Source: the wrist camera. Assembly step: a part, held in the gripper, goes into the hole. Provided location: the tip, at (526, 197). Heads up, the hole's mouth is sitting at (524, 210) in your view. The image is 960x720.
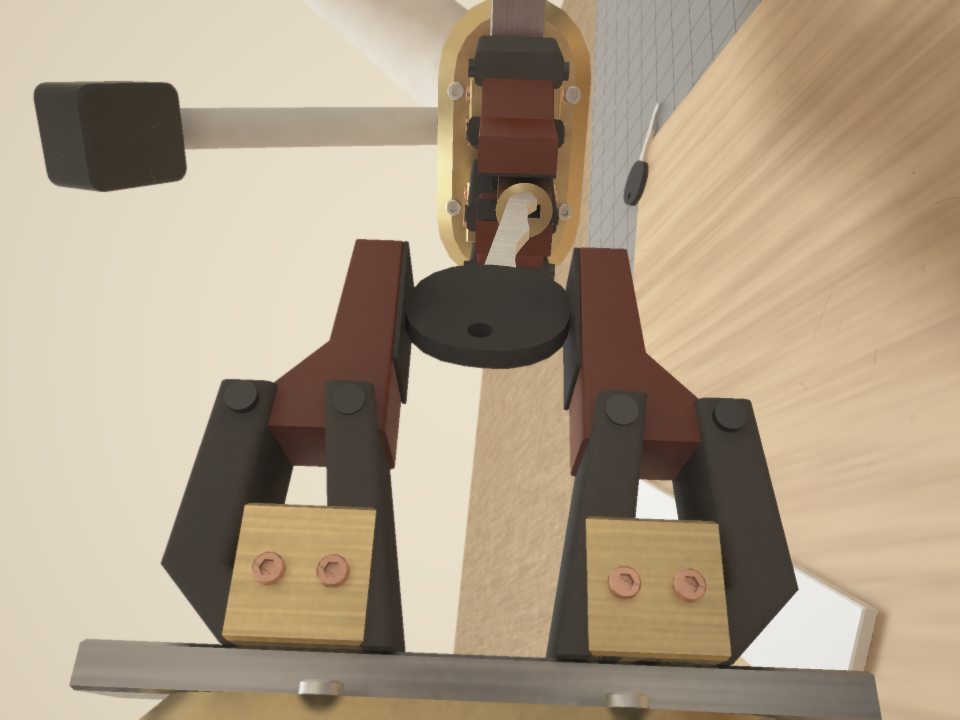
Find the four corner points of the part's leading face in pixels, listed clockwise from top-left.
(522, 192), (531, 192), (530, 203), (521, 202)

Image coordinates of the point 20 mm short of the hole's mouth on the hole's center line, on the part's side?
(526, 242)

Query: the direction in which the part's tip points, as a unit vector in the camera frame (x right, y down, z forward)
[0.18, -0.57, 0.81]

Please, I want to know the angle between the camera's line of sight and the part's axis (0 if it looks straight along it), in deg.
24

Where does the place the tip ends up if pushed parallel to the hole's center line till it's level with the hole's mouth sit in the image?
(525, 191)

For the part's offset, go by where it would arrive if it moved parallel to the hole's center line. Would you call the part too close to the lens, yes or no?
Yes

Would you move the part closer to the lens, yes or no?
No

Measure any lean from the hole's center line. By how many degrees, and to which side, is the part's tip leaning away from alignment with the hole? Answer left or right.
10 degrees, right

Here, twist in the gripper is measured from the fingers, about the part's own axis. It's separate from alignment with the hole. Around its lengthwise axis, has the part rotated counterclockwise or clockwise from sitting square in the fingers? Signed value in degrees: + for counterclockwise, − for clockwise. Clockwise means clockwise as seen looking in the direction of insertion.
+1

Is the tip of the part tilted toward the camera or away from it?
toward

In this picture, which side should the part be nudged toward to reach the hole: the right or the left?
It should be nudged toward the left.
